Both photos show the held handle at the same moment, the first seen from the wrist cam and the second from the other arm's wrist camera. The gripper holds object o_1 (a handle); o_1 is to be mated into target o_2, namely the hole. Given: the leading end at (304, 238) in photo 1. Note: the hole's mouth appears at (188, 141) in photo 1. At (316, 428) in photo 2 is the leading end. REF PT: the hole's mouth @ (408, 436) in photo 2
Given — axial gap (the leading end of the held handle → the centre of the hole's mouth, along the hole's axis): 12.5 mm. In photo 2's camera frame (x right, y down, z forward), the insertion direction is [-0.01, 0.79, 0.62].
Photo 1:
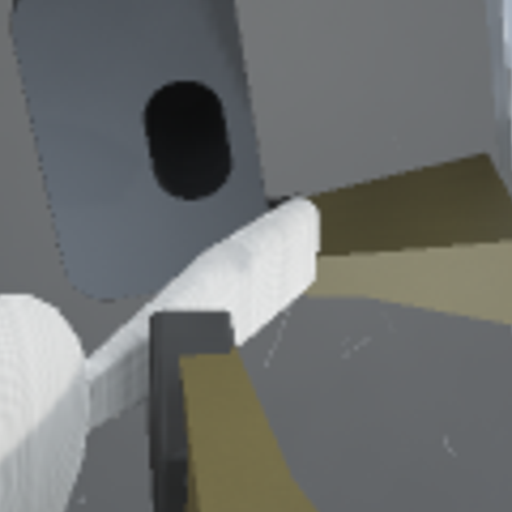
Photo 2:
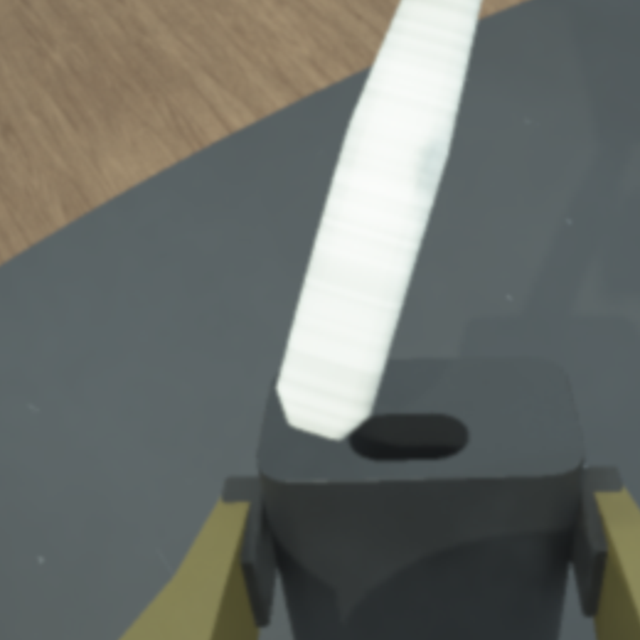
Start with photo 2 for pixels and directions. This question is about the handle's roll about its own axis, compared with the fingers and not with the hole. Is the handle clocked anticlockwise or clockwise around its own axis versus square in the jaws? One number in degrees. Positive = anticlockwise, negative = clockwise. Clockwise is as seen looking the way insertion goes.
-3
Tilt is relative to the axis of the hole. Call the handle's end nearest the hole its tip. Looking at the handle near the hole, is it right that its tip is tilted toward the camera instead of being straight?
Yes
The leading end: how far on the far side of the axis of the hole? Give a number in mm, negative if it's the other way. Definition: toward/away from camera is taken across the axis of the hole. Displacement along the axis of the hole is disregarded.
-12
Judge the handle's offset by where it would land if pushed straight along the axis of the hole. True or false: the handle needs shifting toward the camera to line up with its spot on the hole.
False
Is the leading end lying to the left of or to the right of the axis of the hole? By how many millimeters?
13 mm left
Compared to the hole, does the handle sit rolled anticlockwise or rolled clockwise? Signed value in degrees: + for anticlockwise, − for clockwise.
-10
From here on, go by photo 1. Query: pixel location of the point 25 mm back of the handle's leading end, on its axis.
(250, 278)
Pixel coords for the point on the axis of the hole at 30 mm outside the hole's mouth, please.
(204, 237)
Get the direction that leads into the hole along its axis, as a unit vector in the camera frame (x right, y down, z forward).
[-0.05, -0.40, 0.91]
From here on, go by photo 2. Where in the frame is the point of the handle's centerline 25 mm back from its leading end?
(367, 242)
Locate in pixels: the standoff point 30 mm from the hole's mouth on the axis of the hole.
(402, 257)
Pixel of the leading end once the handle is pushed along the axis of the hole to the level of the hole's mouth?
(325, 499)
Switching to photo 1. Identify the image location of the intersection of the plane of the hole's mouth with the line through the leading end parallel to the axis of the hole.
(292, 199)
